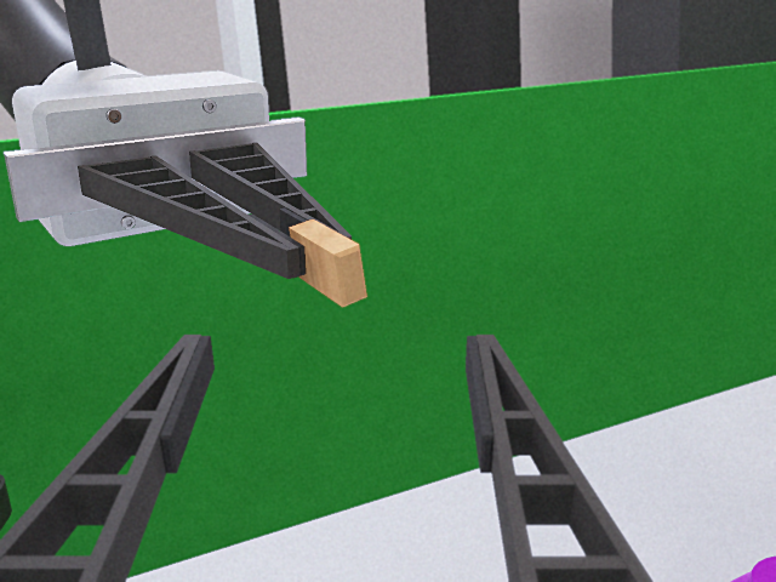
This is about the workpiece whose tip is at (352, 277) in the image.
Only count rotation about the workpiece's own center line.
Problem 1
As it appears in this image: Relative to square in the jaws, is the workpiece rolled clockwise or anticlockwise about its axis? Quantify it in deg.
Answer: Anticlockwise, 9°
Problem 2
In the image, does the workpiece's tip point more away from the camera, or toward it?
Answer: Toward
